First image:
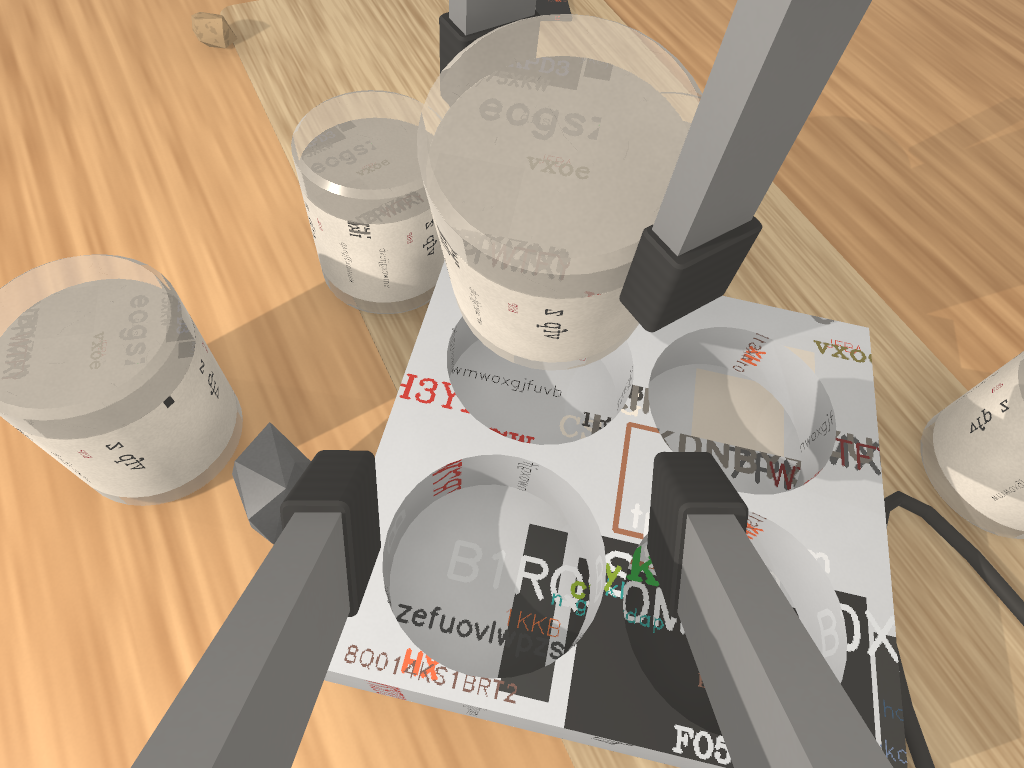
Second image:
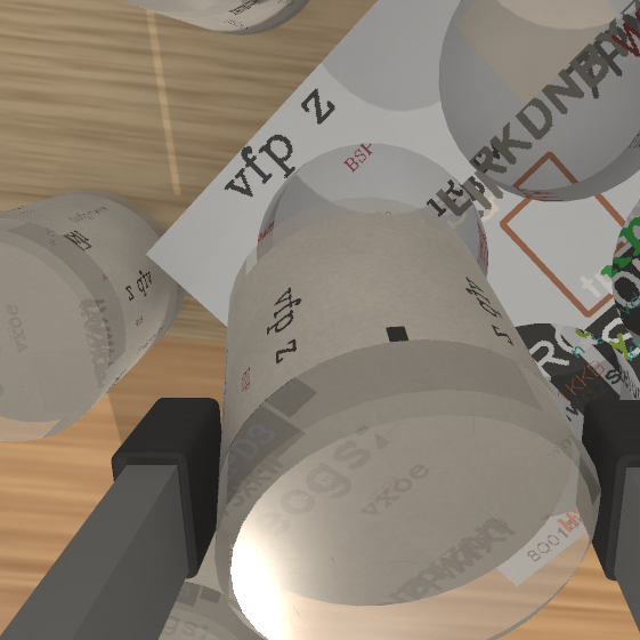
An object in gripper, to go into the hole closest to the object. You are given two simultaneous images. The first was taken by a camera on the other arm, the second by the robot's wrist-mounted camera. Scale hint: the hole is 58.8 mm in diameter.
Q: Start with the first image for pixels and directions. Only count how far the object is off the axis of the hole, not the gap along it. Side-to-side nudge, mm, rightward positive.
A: 1.8 mm
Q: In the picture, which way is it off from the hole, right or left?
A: left
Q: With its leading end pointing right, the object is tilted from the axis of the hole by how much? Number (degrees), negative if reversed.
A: 2
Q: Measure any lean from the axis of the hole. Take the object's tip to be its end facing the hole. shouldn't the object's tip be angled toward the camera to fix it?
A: yes
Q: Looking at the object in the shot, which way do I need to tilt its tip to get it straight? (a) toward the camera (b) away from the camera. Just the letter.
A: a
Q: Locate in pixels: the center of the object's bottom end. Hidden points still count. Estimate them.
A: (551, 278)
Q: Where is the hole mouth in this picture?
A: (540, 359)
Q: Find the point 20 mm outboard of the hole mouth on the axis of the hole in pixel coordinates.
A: (549, 321)
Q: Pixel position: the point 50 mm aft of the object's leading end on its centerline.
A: (561, 170)
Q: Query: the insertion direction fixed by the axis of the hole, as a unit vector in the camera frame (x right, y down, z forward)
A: [-0.08, 0.50, 0.86]
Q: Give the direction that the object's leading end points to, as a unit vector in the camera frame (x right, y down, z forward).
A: [0.02, 0.24, 0.97]
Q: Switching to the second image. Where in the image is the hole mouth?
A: (372, 262)
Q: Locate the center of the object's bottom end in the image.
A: (358, 313)
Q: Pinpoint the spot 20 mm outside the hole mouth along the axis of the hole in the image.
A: (368, 283)
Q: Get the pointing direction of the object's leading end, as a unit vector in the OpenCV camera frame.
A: [-0.18, -0.53, 0.83]
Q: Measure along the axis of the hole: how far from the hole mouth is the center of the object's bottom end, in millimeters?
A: 38.8 mm
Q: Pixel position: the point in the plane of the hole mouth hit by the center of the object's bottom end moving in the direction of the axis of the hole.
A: (367, 268)
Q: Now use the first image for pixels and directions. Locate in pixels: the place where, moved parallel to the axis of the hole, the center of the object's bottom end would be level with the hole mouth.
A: (535, 358)
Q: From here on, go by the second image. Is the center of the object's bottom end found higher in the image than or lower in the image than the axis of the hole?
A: lower
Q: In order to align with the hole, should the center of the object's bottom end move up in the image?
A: yes
